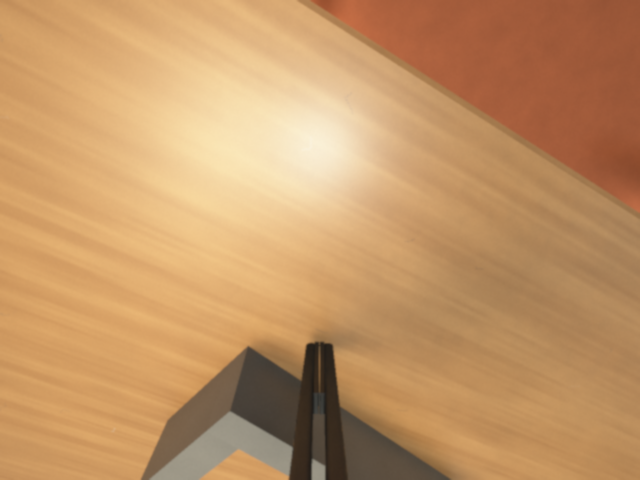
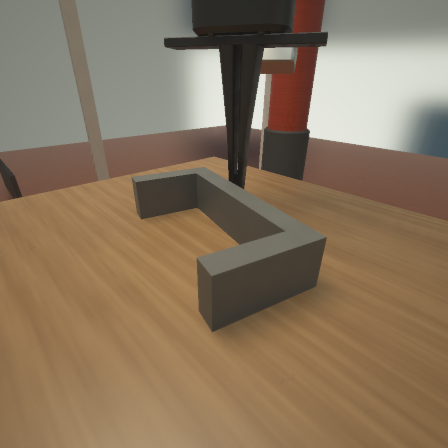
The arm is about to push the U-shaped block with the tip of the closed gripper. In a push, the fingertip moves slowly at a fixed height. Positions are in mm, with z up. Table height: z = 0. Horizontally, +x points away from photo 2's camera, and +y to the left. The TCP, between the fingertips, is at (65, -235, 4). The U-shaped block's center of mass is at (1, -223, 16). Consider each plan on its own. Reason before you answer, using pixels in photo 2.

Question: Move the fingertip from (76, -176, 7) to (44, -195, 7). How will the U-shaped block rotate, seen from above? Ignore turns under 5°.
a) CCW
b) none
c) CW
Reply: Center of mass: (222, 218)
Path: (173, 190) to (190, 204)
Looking along the push, its line passes 1 mm right of the center of mass.
That leaves almost no lever to turn it.
Answer: b

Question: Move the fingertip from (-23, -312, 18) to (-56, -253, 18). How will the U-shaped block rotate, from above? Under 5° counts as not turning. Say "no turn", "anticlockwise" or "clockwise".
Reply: Center of mass: (222, 218)
Path: (368, 234) to (282, 266)
Looking along the push, its line passes 65 mm left of the center of mass.
Pushing on the left turns it clockwise.
Answer: clockwise

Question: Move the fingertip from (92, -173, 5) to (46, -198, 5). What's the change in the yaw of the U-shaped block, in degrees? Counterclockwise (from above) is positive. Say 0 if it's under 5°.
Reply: Center of mass: (222, 218)
Path: (173, 187) to (194, 206)
Looking along the push, its line passes 1 mm left of the center of mass.
That leaves almost no lever to turn it.
Answer: 0
